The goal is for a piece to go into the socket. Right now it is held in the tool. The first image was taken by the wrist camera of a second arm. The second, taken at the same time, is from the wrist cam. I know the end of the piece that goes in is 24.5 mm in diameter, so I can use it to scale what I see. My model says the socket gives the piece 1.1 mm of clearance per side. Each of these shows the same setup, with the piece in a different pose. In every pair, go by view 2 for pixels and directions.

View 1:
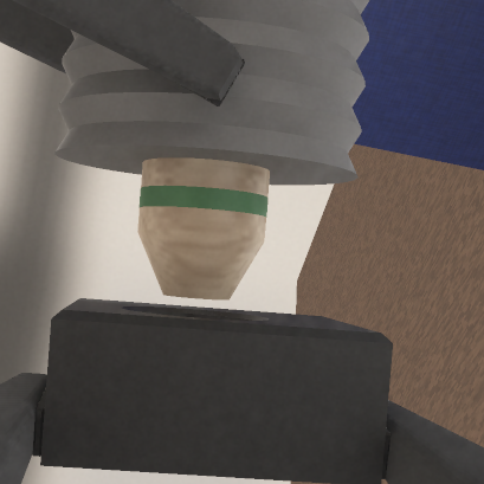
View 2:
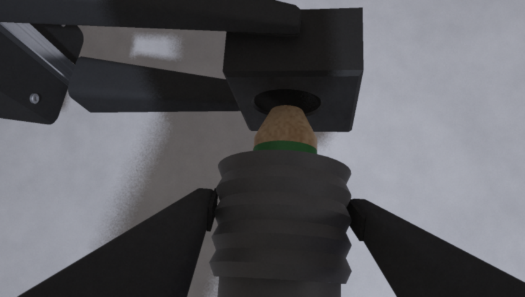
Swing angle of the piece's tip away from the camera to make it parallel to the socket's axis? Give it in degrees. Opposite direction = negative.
0
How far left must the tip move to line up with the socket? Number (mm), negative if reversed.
0.0
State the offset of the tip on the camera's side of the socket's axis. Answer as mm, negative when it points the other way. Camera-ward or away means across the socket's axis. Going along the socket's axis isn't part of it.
0.0
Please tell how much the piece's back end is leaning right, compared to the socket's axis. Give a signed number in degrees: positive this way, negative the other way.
0
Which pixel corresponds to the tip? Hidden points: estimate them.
(286,111)
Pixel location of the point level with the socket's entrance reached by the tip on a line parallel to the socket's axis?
(287,104)

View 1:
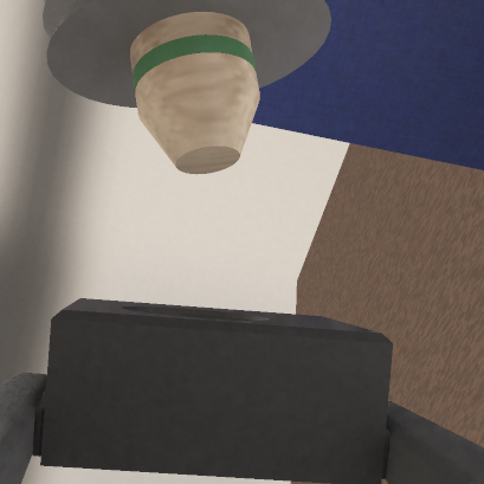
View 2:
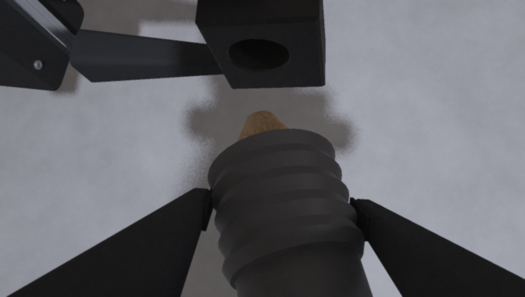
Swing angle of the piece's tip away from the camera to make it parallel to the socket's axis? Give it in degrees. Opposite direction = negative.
-15
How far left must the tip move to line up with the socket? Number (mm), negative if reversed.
+2.2
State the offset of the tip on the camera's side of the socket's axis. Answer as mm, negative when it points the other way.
+0.1
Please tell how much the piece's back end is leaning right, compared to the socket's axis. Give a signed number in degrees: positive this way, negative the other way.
+14
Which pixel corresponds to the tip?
(259,120)
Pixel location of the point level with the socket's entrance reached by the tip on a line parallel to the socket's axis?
(263,57)
